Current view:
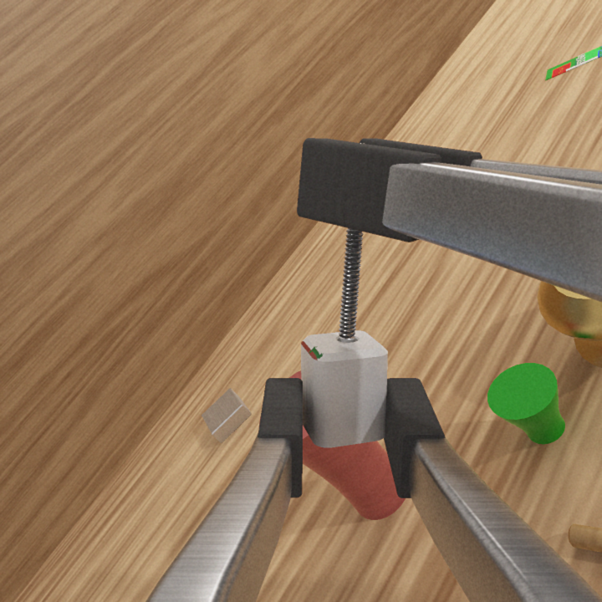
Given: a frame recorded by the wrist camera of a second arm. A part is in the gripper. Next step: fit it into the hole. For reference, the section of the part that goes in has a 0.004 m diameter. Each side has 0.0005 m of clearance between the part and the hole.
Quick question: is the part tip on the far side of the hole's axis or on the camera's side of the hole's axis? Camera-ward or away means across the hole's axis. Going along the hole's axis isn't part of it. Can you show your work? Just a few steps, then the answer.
Tip at (346, 337), hole at (347, 338)
Gap along the axis ≈ 0.9 mm
Pushed straight in, it lands at (346, 341)
Its miss has a component of 2.7 px towards the camera
Scale that way ≈ 1.38 px/mm
Offset = 2.7 / 1.38 = 2.0 mm
Answer: Camera's side
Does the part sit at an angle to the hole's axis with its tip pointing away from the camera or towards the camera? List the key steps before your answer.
If it were straight, the part would be seen about 71° from end-on
It's seen about 70° from end-on
Its rear end leans 71 - 70 = 1° towards the camera, so its tip points away from the camera
Answer: Away
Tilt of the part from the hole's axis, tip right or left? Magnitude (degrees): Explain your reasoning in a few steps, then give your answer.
Tip at (346, 337)
30 mm back along its center line: (356, 208)
If it were straight, that would be at (347, 207)
The difference has a component of 8.9 px right
At about 4.61 px/mm, that's 8.9 / 4.61 = 1.9 mm
Its rear end leans asin(1.9 / 30) = 4° that way, so its tip points left
Answer: Left, 4 degrees
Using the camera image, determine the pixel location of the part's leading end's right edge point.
(355, 338)
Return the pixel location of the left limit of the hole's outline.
(337, 338)
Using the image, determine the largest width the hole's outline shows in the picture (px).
21 px
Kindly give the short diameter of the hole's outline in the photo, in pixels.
7 px
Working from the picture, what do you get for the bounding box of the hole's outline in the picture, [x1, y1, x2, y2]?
[337, 335, 357, 342]
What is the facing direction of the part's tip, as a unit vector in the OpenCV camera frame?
[-0.05, 0.95, 0.29]
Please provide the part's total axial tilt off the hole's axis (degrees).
4 degrees
